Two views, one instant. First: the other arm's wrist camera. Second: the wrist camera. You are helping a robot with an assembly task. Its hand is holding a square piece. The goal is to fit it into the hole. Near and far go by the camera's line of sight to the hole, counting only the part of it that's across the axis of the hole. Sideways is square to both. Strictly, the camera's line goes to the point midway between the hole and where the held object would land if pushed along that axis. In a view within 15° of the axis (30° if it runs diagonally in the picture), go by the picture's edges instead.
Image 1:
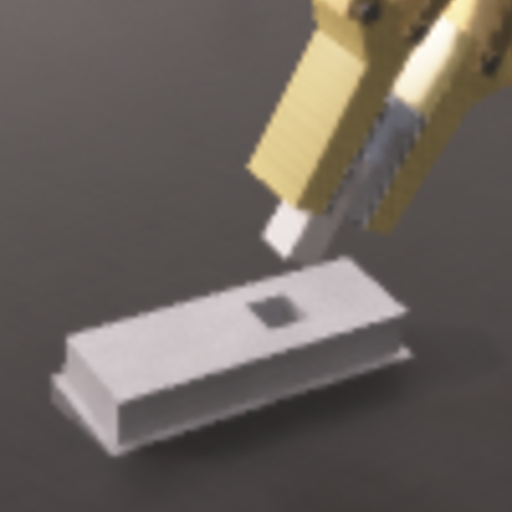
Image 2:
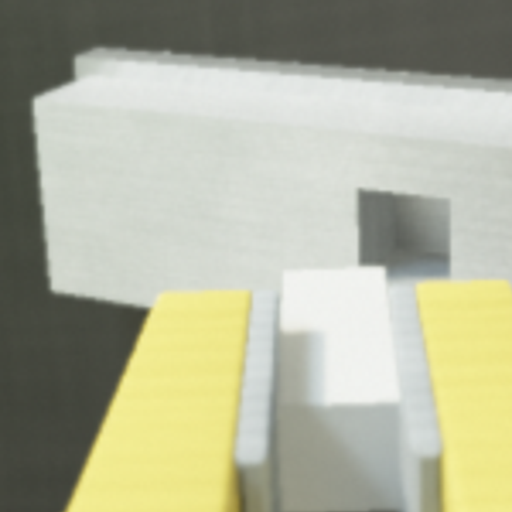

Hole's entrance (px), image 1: (277, 311)
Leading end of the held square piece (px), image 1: (289, 251)
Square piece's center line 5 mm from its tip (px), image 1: (299, 232)
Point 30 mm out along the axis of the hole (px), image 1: (292, 200)
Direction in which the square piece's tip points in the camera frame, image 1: [-0.50, 0.81, 0.29]
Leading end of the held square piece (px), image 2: (335, 314)
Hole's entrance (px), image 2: (403, 240)
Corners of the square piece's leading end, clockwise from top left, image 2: (284, 271), (382, 267), (385, 357), (288, 361)
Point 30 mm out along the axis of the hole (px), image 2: (276, 354)
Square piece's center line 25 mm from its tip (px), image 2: (339, 444)
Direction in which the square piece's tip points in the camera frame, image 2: [-0.02, -0.27, 0.96]
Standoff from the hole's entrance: 17 mm
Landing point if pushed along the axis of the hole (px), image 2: (402, 253)
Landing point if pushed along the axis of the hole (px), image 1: (280, 314)
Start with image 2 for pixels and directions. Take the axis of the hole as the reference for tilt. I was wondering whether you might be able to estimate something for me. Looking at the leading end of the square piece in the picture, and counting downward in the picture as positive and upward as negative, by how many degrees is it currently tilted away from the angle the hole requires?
-18°
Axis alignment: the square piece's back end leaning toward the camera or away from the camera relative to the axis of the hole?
Toward
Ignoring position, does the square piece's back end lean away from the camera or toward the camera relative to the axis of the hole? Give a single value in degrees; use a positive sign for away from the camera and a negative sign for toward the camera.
-19
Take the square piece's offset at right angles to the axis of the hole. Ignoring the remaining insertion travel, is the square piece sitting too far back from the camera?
Yes.
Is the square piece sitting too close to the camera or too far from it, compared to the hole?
Too far
